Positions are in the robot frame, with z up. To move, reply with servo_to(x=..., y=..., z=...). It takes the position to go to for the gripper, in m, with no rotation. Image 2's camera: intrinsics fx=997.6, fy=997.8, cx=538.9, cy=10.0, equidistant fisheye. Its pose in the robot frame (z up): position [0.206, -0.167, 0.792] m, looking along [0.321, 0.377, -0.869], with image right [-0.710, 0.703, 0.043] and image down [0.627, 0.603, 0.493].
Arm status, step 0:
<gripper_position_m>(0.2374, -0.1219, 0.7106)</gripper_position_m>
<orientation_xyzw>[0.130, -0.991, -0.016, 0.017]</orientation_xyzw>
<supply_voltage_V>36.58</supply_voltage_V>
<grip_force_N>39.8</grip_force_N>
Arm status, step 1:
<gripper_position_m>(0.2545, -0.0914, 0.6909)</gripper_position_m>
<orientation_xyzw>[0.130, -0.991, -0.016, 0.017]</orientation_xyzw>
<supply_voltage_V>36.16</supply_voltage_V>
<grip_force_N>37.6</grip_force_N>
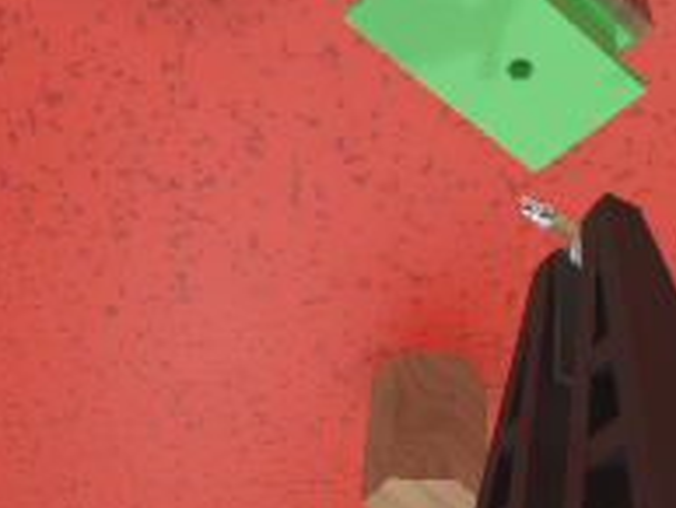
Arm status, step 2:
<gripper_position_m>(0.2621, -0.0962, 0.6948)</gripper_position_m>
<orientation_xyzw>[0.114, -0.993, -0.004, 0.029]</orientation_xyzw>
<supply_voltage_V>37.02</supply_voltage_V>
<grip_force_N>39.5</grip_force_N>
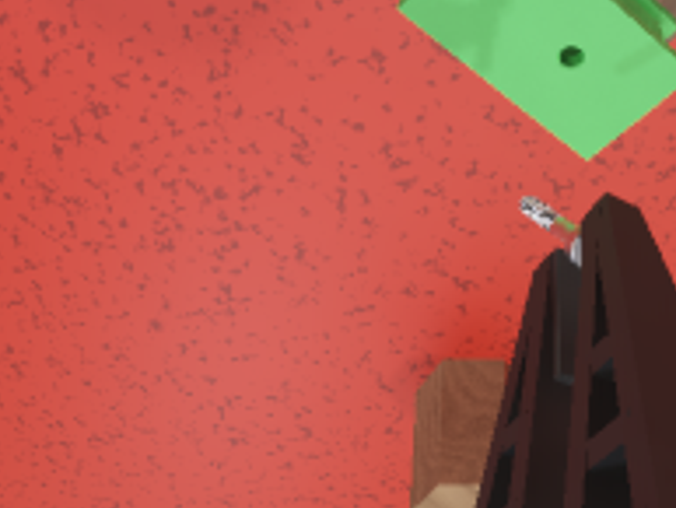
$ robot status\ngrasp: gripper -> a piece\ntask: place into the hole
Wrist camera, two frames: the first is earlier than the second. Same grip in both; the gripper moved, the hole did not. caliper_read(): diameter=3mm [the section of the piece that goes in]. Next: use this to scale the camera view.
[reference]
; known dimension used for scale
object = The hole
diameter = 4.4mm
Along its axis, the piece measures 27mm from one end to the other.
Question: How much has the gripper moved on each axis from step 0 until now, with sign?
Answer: (0.0247, 0.0257, -0.0158)

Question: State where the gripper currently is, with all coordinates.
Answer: (0.2621, -0.0962, 0.6948)

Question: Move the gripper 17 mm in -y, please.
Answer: servo_to(x=0.2621, y=-0.1132, z=0.6948)
